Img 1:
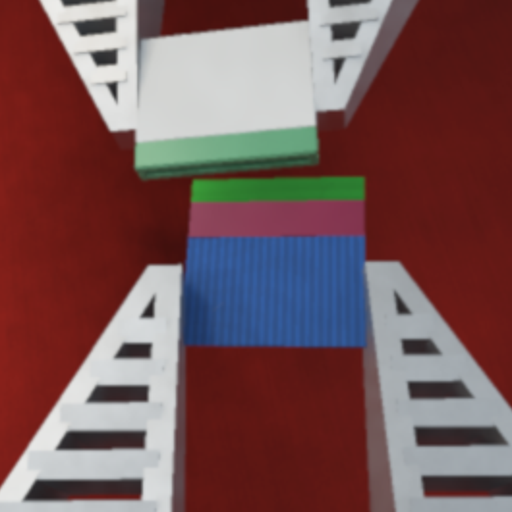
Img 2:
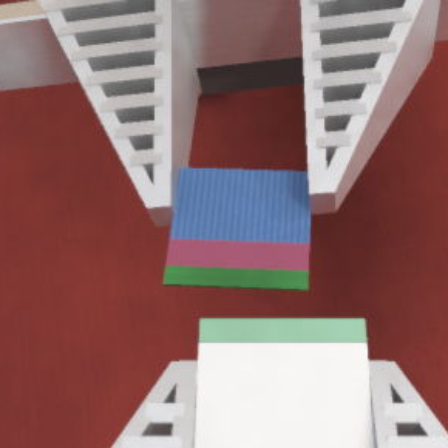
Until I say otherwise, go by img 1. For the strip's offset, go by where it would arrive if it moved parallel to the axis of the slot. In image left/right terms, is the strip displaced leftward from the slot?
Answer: No

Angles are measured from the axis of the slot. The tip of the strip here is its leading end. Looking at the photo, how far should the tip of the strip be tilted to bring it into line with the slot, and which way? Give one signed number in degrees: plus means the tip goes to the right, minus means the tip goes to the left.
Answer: -3°

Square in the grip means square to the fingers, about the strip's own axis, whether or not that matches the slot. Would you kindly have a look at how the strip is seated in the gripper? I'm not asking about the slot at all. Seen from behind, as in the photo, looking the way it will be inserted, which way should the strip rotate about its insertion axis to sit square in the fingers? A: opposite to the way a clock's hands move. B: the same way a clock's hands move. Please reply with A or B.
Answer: B

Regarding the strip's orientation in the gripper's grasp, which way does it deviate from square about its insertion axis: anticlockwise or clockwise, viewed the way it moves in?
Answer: Anticlockwise

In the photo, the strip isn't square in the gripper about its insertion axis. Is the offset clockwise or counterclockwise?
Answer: Counterclockwise

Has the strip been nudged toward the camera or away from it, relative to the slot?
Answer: Toward it

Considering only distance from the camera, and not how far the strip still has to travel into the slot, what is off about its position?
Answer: It is too close to the camera

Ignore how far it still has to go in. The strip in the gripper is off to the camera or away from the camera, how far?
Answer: To the camera, 4.8 mm.
